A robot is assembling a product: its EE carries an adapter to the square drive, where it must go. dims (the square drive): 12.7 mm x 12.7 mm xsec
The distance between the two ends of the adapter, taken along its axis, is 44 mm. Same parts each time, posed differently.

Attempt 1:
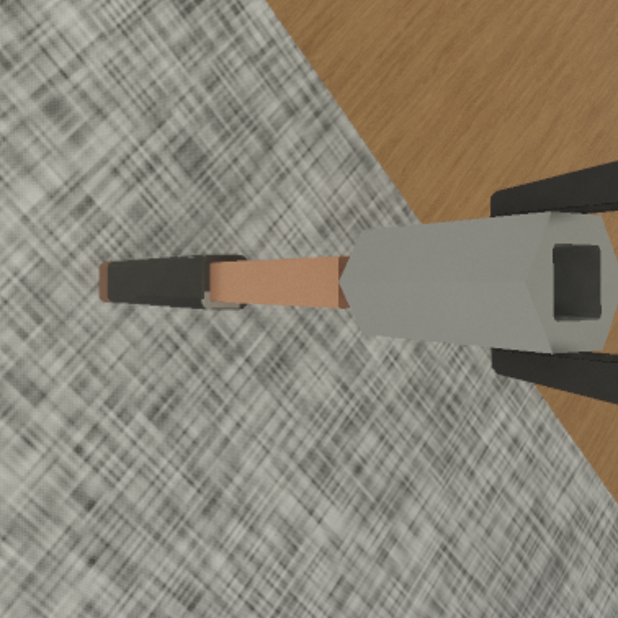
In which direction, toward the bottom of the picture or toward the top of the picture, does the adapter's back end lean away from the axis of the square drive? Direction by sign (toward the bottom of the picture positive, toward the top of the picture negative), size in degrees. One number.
0
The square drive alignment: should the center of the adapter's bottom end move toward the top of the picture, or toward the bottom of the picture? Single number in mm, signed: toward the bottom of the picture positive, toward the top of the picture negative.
0
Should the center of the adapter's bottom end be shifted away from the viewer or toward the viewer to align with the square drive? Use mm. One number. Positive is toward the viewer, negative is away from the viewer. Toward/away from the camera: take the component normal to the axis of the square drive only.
0
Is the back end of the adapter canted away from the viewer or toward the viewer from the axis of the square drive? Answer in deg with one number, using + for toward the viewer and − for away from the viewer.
0
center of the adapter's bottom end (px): (383, 282)
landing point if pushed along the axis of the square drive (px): (358, 282)
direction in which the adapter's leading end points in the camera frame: [-0.42, 0.02, 0.91]

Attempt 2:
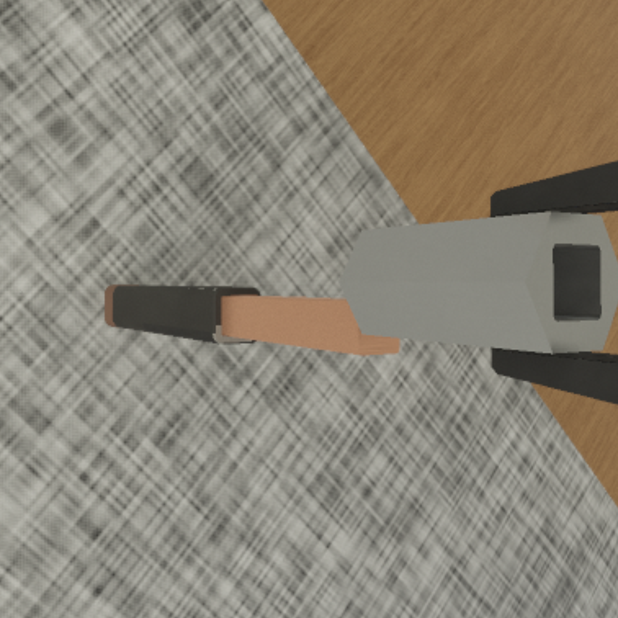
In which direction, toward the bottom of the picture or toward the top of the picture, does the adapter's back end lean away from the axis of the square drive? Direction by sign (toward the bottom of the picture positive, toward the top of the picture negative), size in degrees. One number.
0
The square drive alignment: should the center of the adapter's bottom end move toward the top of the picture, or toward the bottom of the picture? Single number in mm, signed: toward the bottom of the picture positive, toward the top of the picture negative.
+11
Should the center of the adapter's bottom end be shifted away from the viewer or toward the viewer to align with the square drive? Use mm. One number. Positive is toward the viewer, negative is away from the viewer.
-1
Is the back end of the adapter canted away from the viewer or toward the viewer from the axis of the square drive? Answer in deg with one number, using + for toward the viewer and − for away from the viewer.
0
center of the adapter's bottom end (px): (383, 282)
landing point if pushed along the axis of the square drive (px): (377, 282)
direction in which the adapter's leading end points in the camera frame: [-0.42, 0.02, 0.91]

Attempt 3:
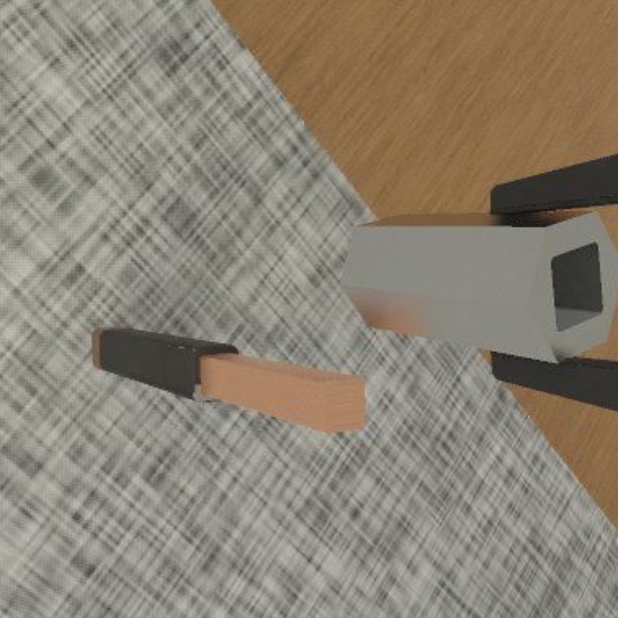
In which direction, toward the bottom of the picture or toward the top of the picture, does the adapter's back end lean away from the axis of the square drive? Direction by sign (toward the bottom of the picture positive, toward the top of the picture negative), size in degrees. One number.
+5
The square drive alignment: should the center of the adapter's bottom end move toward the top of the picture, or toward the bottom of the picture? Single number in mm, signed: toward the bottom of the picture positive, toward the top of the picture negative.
+33
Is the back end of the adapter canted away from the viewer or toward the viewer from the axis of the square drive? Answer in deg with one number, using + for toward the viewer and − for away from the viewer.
-1
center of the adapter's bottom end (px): (383, 270)
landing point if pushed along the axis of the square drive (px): (348, 271)
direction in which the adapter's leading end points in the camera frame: [-0.43, -0.06, 0.90]

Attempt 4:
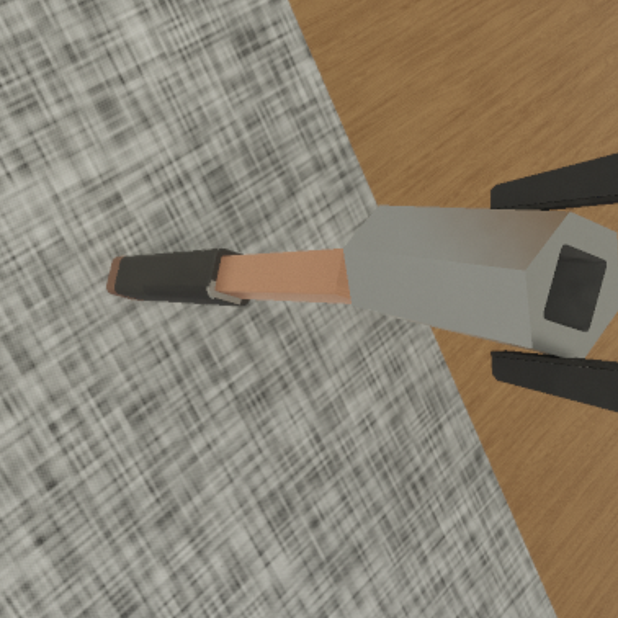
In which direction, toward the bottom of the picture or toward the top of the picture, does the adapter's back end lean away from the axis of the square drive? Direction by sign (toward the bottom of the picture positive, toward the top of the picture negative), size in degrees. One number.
+7
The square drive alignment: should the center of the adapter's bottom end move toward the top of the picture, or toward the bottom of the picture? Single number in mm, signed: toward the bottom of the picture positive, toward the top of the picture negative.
+3
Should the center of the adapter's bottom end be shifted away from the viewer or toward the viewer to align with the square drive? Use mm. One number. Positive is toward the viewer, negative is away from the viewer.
-10
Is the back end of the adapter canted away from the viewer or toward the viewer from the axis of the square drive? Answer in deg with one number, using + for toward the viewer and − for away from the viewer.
+2
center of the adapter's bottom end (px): (386, 262)
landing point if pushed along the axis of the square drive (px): (328, 264)
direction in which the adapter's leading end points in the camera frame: [-0.40, -0.11, 0.91]

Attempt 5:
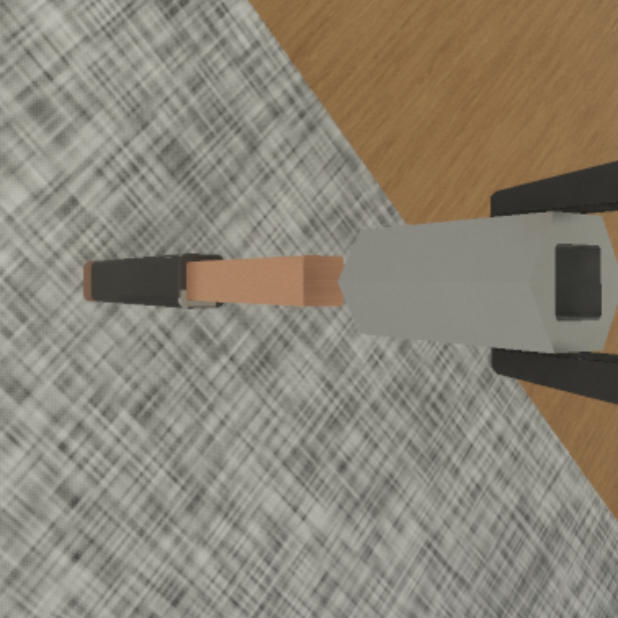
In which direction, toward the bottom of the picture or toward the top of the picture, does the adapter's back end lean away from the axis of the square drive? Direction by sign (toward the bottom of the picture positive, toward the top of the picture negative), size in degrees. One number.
0
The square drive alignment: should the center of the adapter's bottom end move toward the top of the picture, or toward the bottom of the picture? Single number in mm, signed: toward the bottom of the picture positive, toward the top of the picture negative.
0
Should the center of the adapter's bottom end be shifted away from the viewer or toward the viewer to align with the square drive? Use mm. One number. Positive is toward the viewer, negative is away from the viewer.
+5
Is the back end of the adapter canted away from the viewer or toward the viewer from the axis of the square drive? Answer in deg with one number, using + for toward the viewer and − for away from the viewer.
-1
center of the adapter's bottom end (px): (381, 282)
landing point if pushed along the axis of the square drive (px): (338, 282)
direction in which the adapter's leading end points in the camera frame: [-0.44, 0.02, 0.90]

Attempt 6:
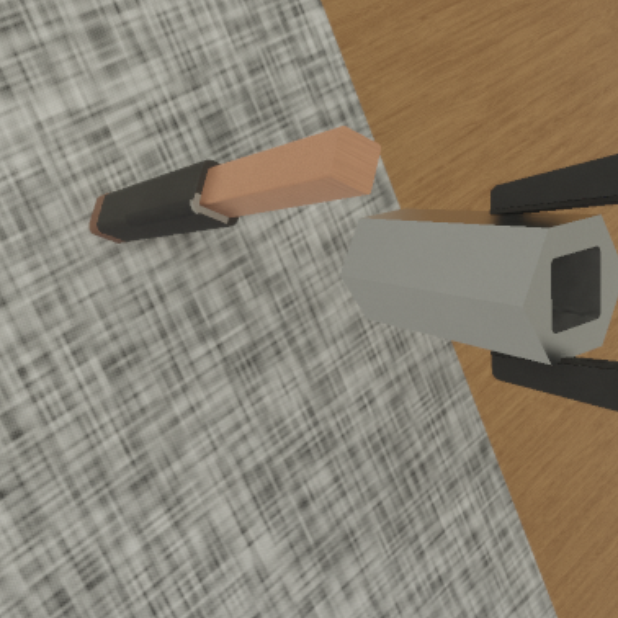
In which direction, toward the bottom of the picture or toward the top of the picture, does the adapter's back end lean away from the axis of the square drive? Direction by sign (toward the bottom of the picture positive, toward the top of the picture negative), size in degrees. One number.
+7
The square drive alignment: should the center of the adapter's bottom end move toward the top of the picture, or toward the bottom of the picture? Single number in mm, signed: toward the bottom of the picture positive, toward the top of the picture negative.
-25
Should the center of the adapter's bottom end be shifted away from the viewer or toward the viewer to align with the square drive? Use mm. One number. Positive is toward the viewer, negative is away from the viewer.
+3
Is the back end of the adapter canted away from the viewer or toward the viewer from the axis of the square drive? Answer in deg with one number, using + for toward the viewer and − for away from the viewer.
+1
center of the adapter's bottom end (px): (384, 263)
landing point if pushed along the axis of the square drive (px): (379, 263)
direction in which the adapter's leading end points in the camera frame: [-0.41, -0.11, 0.91]

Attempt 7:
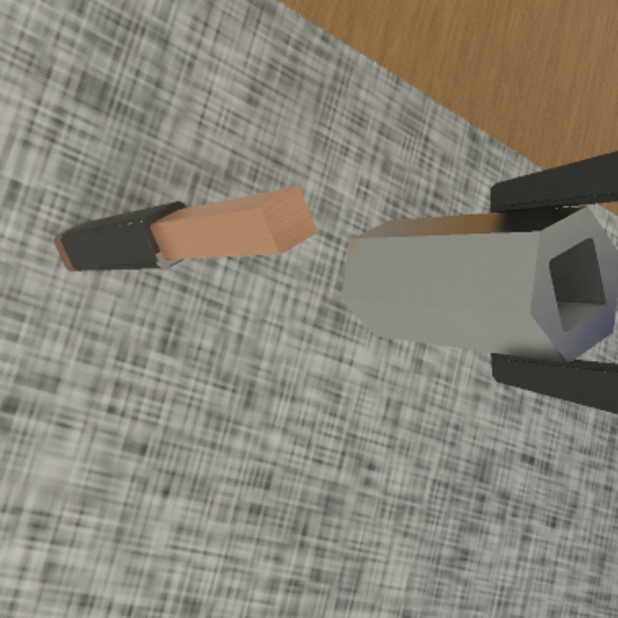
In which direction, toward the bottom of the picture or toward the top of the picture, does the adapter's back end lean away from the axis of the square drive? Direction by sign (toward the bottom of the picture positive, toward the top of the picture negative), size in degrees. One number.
+1
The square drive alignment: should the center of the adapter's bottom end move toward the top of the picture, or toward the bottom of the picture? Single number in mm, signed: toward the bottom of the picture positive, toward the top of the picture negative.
-15
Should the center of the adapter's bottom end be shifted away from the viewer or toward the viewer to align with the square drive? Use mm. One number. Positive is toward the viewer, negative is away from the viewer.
+16
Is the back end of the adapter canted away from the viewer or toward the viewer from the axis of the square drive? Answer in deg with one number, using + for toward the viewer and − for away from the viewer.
0
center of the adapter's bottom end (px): (382, 277)
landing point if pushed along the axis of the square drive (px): (345, 277)
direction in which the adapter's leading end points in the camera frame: [-0.43, -0.01, 0.90]
